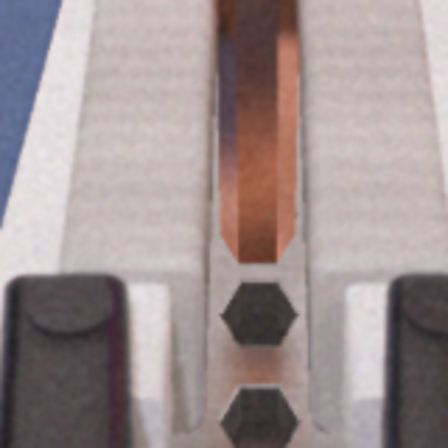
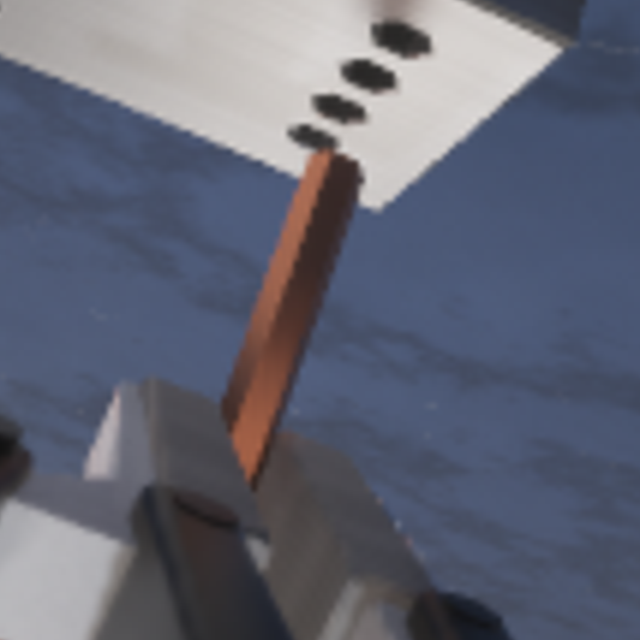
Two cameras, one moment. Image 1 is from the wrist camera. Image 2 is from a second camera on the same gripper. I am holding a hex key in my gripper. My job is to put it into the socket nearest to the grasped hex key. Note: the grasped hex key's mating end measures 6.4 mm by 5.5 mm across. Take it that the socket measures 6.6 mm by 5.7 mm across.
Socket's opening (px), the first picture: (259, 312)
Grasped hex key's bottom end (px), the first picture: (257, 237)
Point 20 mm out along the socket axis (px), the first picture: (258, 202)
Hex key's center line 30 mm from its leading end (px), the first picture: (257, 32)
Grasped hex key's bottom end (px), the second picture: (338, 162)
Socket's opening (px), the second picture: (369, 77)
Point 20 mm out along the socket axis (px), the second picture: (316, 241)
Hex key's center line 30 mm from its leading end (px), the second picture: (245, 428)
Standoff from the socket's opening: 9.8 mm
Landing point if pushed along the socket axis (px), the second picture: (363, 85)
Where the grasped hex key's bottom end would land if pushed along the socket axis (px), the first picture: (258, 289)
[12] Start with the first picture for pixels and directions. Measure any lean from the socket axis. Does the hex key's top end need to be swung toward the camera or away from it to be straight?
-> The top end needs to be swung toward the camera.
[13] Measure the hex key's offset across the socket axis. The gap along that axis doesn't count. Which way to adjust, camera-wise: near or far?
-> Near.
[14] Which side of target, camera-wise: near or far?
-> Far.
